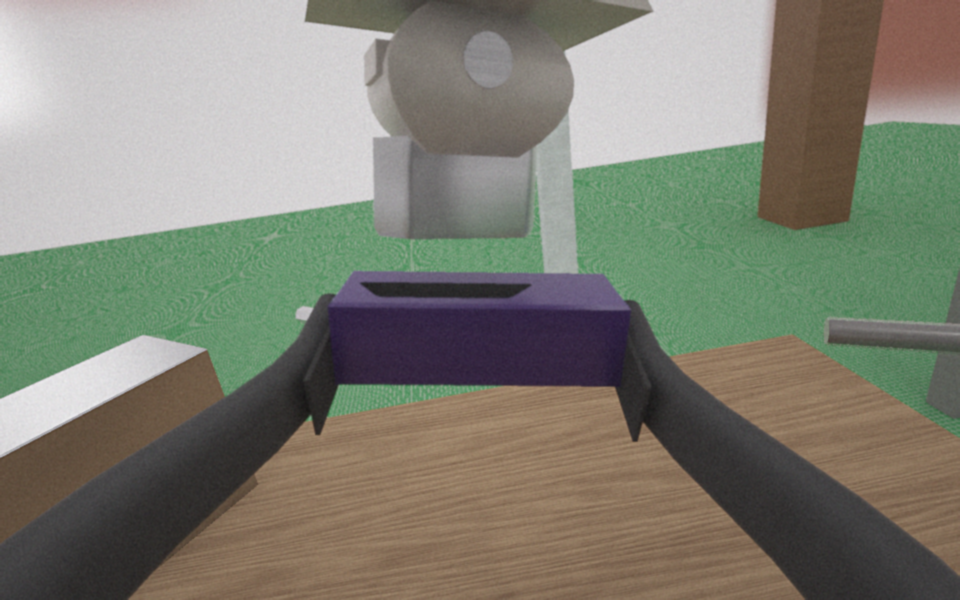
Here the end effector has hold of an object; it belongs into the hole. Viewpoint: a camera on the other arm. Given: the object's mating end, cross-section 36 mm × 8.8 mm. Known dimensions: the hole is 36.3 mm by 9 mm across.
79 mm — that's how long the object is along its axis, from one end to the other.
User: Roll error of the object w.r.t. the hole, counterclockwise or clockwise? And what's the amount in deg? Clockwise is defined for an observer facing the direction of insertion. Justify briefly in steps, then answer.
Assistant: Across its leading end, its midline runs from [385, 237] to [534, 235]
Matched to the hole, that would run from [384, 234] to [542, 238]
So it's rolled about 20° counterclockwise
Answer: counterclockwise, 20 degrees
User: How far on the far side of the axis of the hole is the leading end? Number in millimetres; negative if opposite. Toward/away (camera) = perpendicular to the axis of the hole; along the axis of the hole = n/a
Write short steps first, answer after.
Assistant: Leading end at [463, 236], hole at [445, 290]
Gap along the axis ≈ 9.5 mm
Pushed straight in, it lands at [463, 279]
Its miss has a component of 10.8 px away from the camera
Scale that way ≈ 1.6 px/mm
Offset = 10.8 / 1.6 = 6.8 mm
Answer: 6.8
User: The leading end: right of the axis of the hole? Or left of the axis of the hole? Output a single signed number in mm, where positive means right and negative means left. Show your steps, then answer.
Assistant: Leading end at [463, 236], hole at [445, 290]
Gap along the axis ≈ 9.5 mm
Pushed straight in, it lands at [463, 279]
Its miss has a component of 18.4 px right
Scale that way ≈ 4.76 px/mm
Offset = 18.4 / 4.76 = 3.9 mm
Answer: 3.9
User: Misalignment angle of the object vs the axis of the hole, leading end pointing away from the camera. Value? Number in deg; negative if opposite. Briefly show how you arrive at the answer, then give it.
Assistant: If it were straight, the object would be seen about 76° from end-on
It's seen about 84° from end-on
Its tail end leans 84 - 76 = 8° away from the camera, so its leading end points towards the camera
Answer: -8
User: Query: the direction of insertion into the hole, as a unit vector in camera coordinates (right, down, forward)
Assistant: [-0.02, 0.93, 0.37]
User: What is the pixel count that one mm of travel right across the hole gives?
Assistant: 4.9
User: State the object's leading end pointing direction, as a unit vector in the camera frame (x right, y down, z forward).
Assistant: [-0.03, 0.97, 0.23]
